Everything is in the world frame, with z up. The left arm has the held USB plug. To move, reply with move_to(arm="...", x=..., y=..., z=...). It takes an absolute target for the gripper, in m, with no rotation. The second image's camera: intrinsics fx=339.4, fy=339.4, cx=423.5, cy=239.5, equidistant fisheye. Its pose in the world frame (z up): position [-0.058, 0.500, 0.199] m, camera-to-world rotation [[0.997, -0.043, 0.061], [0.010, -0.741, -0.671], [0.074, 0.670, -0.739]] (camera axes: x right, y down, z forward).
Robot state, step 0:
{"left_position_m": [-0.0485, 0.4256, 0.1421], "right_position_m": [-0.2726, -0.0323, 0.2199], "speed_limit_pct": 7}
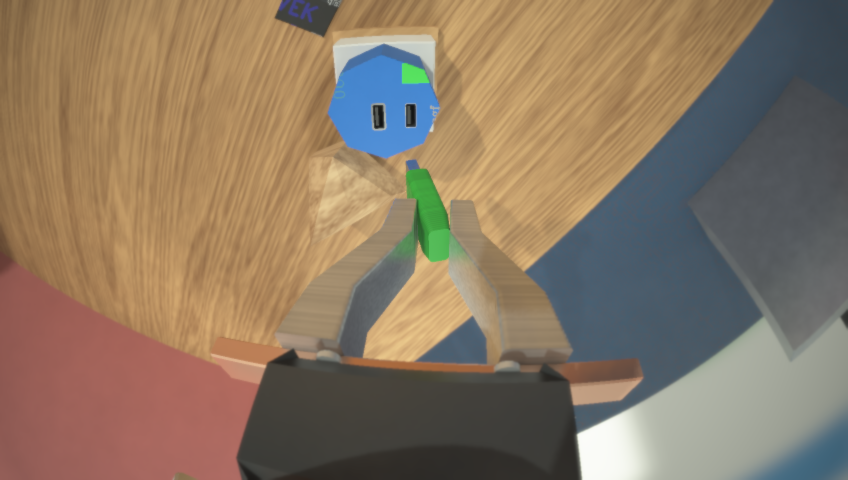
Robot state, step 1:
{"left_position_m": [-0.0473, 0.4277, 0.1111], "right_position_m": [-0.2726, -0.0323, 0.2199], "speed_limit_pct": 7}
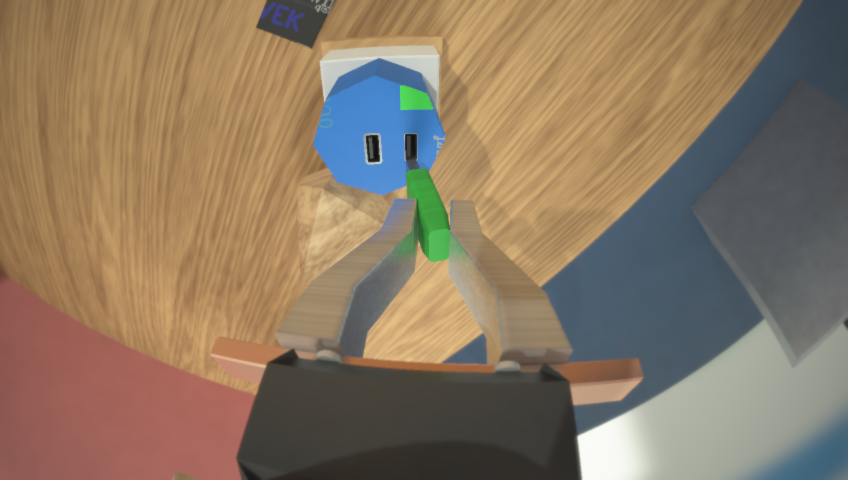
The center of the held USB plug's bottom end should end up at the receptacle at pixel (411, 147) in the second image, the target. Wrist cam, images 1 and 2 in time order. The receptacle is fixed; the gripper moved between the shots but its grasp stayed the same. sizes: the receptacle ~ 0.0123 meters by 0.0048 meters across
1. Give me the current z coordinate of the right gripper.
0.2199
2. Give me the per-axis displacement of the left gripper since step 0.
[0.0012, 0.0021, -0.0310]
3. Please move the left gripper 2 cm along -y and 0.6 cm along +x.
move_to(arm="left", x=-0.0413, y=0.4077, z=0.1111)
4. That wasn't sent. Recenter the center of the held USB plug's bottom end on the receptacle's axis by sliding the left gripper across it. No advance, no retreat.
move_to(arm="left", x=-0.0472, y=0.4367, z=0.1111)
